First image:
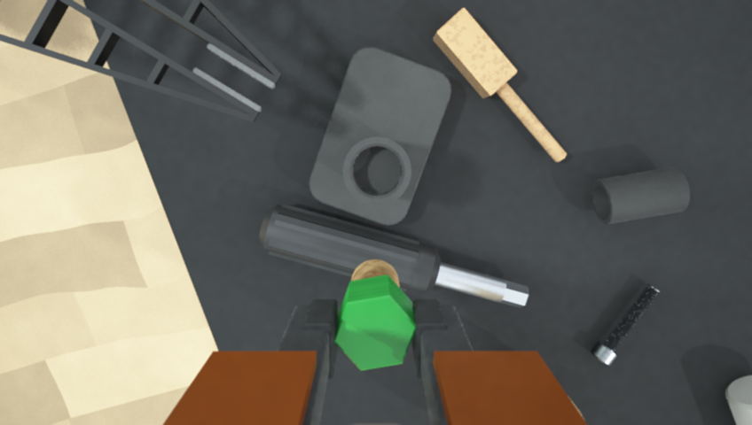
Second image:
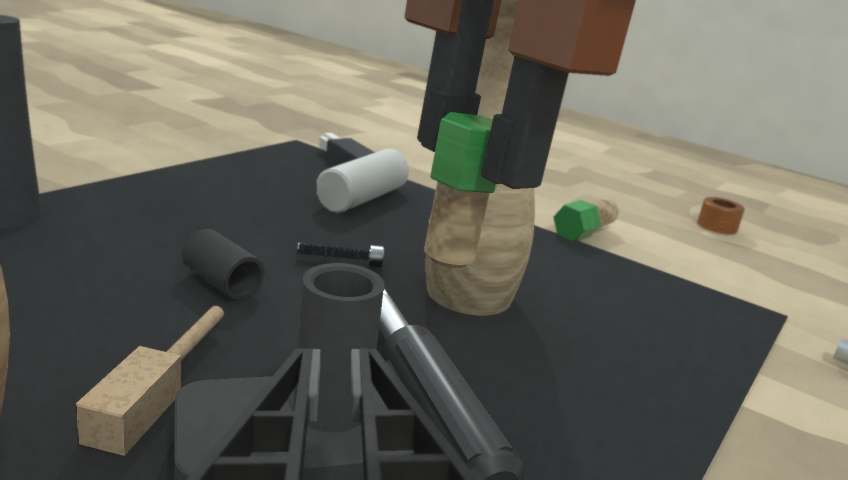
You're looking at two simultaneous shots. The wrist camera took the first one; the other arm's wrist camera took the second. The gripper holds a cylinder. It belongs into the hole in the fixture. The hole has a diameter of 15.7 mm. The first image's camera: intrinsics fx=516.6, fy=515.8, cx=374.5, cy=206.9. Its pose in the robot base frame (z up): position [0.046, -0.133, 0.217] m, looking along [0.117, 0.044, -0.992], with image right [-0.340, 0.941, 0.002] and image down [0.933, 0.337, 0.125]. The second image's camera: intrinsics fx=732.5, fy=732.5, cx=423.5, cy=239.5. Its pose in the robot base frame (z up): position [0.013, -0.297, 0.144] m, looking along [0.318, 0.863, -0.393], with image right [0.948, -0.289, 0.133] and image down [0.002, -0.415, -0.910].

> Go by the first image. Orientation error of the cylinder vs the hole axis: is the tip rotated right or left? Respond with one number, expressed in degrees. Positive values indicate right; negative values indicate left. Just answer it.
0.1

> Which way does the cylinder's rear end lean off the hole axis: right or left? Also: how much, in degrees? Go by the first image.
Left, 0.1°

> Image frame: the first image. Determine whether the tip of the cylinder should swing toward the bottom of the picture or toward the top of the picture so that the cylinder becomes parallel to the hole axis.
Down

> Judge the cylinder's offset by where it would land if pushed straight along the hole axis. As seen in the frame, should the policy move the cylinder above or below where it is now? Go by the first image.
Above

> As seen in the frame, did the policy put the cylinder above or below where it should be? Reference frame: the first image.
Below
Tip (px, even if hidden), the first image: [375, 280]
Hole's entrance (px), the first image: [377, 171]
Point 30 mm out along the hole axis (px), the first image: [377, 177]
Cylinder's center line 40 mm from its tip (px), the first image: [374, 332]
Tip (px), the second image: [448, 259]
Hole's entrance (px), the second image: [343, 281]
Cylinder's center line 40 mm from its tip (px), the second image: [476, 125]
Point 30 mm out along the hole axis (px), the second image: [354, 173]
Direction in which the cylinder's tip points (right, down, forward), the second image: [-0.18, 0.92, 0.36]
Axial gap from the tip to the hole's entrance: 0.4 mm
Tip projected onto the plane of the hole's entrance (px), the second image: [448, 261]
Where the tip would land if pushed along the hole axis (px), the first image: [375, 279]
